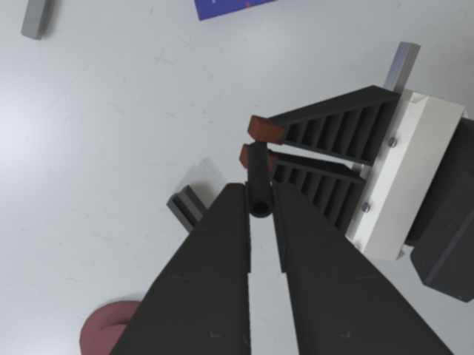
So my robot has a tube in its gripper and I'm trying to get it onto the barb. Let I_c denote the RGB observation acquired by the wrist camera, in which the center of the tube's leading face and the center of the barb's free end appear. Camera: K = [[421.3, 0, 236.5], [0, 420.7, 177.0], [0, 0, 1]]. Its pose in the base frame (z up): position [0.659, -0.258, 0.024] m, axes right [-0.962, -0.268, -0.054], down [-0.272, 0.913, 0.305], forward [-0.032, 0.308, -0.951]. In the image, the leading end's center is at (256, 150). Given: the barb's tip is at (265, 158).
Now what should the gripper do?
Tilt the tube's rear end 3° right and 14° toward the camera, pivoting on its leading end. Shift the tube 2.7 mm right and 5.8 mm away from the camera. Then push it straight on.
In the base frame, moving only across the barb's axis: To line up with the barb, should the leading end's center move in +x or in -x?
-x
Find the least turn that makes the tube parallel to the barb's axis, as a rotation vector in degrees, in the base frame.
[14, 4, 1]
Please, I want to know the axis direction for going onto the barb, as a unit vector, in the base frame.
[0.06, 0.00, -1.00]
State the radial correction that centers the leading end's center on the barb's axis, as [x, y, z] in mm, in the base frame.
[-5.0, 3.9, -0.3]
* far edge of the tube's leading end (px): (258, 158)
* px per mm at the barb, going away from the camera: 2.3
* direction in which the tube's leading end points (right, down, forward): [0.00, -0.55, 0.84]
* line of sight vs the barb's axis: 17°
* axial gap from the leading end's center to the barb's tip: 6.2 mm
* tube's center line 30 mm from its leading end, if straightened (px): (260, 174)
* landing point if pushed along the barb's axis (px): (256, 146)
